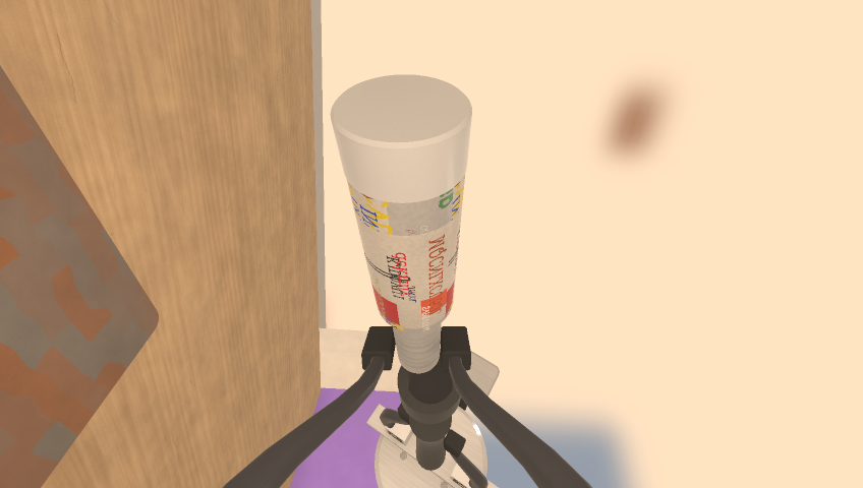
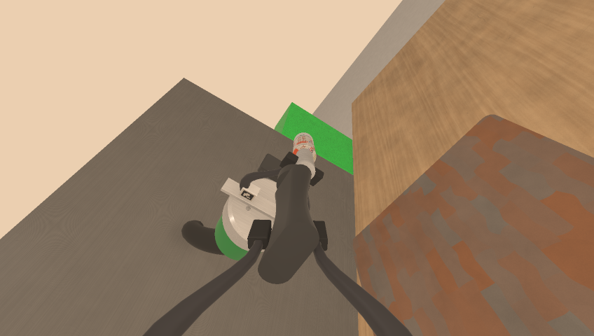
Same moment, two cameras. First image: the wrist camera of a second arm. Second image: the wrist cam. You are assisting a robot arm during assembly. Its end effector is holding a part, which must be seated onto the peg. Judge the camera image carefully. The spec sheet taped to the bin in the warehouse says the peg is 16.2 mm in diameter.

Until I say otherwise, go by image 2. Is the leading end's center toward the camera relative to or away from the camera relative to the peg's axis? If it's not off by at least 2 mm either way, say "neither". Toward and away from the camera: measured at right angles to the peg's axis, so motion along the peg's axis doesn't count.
Away
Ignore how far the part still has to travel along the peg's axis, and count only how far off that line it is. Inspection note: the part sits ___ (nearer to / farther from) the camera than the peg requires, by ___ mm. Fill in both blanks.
Farther from, 6.0 mm
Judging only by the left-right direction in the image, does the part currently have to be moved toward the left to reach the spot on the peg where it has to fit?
No
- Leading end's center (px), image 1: (430, 378)
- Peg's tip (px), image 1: (418, 352)
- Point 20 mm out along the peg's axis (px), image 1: (420, 371)
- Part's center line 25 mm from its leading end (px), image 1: (430, 399)
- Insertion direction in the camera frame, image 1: [0.00, -0.65, -0.76]
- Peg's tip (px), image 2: (305, 171)
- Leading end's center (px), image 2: (293, 178)
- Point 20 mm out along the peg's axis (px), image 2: (305, 181)
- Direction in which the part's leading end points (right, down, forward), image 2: [0.01, -0.33, 0.94]
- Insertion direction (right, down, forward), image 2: [0.01, -0.33, 0.94]
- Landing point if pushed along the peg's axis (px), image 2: (293, 178)
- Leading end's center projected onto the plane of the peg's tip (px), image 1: (430, 378)
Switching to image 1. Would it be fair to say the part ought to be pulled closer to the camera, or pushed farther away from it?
pushed
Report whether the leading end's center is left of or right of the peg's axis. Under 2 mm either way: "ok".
Right
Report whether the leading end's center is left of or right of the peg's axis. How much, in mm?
3.9 mm right
